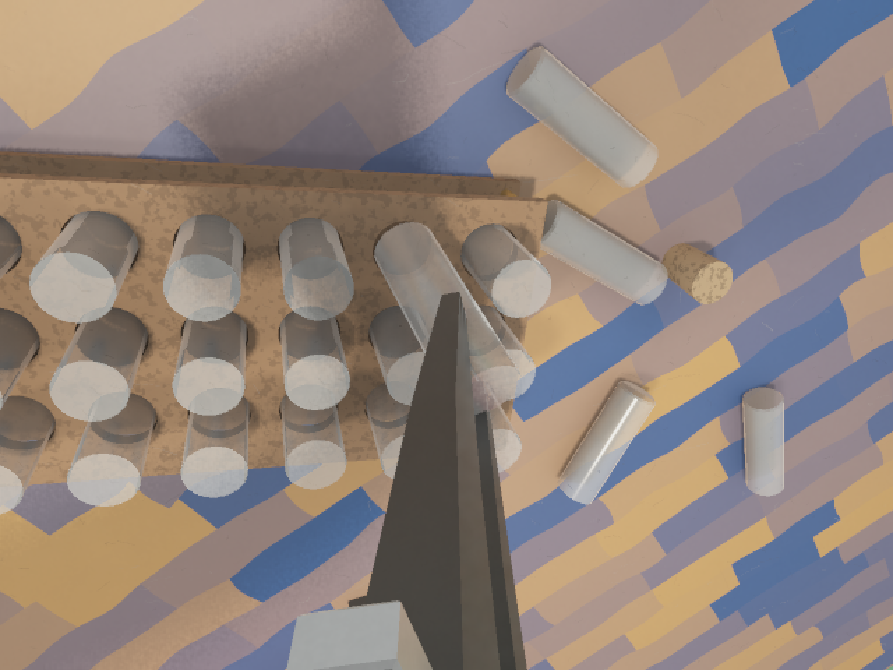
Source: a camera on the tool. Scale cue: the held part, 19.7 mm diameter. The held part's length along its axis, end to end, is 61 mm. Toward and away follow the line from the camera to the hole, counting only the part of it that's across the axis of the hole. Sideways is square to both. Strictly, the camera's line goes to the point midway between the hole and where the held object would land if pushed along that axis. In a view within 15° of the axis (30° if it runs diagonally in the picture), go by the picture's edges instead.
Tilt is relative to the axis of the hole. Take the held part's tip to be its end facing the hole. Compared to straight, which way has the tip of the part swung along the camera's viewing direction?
Toward the camera
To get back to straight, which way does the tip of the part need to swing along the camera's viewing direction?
Away from the camera
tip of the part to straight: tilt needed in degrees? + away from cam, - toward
+23°
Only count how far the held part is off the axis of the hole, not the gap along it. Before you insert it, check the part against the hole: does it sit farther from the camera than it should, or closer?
Closer
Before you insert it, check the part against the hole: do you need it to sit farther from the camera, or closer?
Farther
